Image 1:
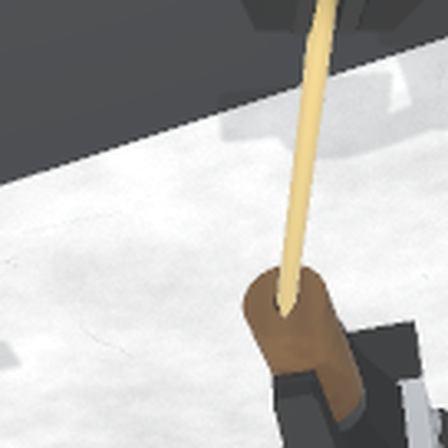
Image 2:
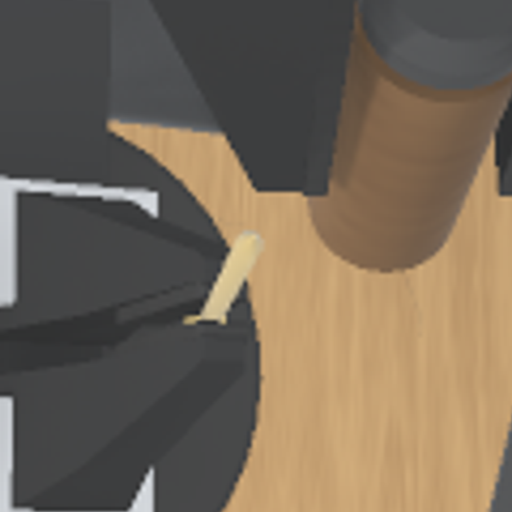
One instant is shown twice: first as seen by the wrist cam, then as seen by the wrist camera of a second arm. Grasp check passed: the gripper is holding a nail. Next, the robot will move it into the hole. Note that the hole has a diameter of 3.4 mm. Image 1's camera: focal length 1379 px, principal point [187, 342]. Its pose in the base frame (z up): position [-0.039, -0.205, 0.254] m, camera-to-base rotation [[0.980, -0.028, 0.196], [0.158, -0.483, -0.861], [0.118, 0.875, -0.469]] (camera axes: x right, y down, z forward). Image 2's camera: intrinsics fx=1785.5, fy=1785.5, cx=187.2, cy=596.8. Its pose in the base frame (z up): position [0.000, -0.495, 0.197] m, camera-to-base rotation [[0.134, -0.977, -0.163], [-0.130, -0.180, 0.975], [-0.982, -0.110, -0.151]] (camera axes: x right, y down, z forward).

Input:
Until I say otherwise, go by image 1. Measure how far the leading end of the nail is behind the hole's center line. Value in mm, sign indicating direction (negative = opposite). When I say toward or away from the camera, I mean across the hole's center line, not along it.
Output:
-9.2
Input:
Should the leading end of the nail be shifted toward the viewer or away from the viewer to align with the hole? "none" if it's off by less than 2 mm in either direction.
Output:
Away
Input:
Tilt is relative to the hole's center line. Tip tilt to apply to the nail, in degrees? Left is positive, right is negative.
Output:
-17°
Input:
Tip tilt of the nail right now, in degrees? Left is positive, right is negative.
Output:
+17°
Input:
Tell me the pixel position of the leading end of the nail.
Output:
[284, 316]
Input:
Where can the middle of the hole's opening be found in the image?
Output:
[284, 300]
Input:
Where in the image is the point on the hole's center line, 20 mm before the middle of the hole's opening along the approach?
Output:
[245, 209]
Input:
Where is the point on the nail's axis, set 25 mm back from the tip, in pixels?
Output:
[301, 182]
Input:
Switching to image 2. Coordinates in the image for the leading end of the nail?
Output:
[252, 237]
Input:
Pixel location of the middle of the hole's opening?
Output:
[382, 204]
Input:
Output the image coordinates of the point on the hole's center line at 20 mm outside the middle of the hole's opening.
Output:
[344, 313]
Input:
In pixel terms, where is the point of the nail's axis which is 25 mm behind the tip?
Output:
[230, 279]
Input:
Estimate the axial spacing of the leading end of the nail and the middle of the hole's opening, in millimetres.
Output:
9.4
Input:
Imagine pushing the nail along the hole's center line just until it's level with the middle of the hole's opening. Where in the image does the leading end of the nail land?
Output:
[264, 181]
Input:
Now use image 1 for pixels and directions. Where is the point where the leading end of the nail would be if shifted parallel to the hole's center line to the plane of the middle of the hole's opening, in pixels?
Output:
[301, 356]
